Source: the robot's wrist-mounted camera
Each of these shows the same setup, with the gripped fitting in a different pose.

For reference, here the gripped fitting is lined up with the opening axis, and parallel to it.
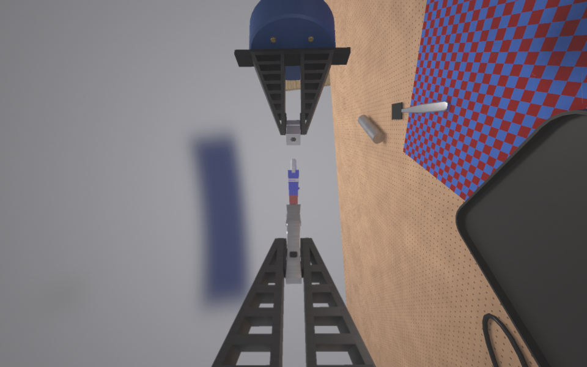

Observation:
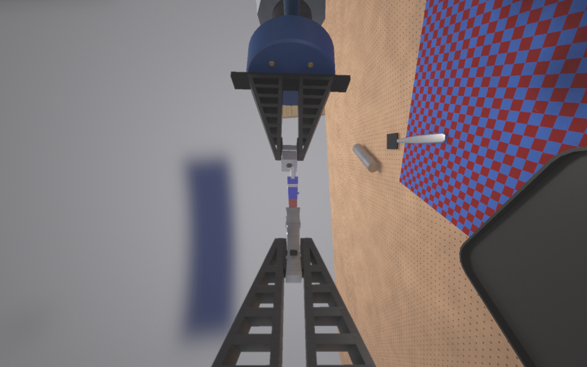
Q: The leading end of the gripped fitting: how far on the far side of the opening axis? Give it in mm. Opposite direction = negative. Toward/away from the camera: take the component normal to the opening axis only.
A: 2.5
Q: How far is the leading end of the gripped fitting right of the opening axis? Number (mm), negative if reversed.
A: 2.7
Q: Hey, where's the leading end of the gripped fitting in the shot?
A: x=292, y=168
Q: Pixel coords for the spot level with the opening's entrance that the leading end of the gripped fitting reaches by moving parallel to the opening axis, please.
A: x=292, y=168
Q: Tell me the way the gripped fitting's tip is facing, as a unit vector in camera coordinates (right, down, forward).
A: [-0.01, -0.63, 0.77]
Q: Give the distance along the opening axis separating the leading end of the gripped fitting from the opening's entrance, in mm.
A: 0.2

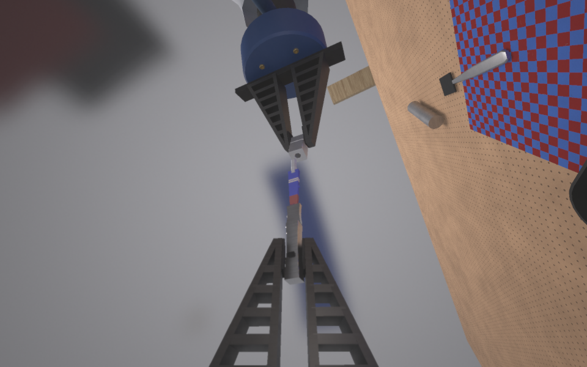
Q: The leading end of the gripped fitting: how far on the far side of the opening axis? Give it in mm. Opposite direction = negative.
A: -2.3
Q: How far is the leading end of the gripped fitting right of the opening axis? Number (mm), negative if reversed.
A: -2.6
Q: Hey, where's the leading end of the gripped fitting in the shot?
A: x=293, y=160
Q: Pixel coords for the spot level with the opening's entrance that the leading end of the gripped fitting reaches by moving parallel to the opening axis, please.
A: x=295, y=153
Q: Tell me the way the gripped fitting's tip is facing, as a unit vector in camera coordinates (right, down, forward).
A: [0.00, -0.72, 0.70]
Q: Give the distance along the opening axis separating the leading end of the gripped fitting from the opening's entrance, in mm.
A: 10.2

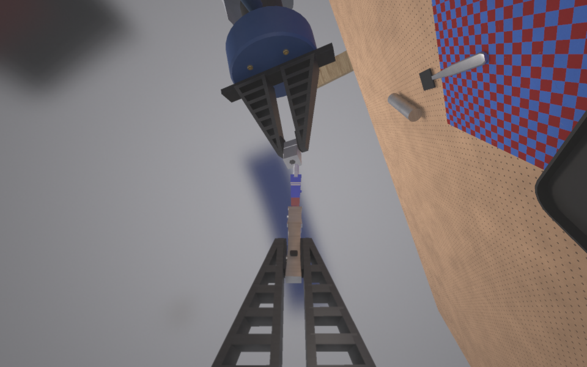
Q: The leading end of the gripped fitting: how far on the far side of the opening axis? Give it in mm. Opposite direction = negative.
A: -0.7
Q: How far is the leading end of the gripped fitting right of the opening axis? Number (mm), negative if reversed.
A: 2.9
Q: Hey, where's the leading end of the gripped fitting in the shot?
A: x=296, y=165
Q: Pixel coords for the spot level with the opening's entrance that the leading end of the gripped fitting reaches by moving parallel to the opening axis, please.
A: x=296, y=161
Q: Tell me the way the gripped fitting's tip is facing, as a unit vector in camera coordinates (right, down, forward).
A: [0.02, -0.66, 0.75]
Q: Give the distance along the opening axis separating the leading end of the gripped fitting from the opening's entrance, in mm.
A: 5.3

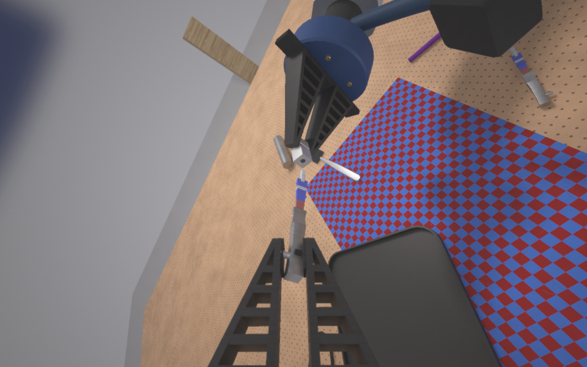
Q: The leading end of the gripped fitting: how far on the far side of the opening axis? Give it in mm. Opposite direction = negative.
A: 1.3
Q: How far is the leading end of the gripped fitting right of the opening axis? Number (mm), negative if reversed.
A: -1.6
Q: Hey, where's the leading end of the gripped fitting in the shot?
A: x=302, y=171
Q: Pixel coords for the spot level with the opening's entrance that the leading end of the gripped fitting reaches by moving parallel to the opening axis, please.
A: x=301, y=162
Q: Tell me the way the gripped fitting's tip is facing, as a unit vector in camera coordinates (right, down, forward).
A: [0.09, -0.60, 0.80]
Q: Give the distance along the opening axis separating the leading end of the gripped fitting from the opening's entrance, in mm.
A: 10.7

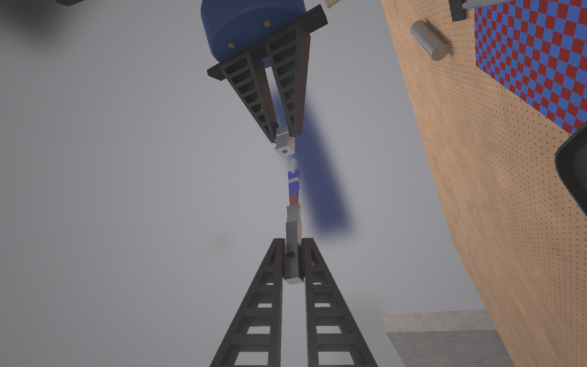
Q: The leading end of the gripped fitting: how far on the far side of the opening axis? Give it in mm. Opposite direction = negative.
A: -3.7
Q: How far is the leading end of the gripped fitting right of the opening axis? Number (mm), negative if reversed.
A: 7.3
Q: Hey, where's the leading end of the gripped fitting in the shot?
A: x=293, y=160
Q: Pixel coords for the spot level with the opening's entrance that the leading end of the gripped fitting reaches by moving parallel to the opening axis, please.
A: x=293, y=149
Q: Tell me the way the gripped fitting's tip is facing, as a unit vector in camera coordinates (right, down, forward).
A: [0.00, -0.72, 0.70]
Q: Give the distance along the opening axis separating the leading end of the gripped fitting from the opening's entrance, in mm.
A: 11.2

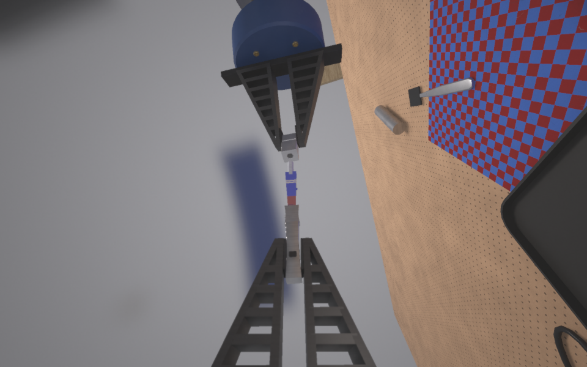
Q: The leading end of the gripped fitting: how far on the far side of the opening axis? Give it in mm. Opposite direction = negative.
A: 1.1
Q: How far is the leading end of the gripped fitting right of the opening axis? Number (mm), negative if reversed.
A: 0.3
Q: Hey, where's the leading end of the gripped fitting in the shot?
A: x=290, y=162
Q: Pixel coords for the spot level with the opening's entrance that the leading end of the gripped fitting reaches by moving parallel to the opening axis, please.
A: x=290, y=157
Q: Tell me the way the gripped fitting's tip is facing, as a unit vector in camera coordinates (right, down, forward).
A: [-0.03, -0.70, 0.72]
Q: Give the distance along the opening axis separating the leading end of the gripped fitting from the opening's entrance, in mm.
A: 6.7
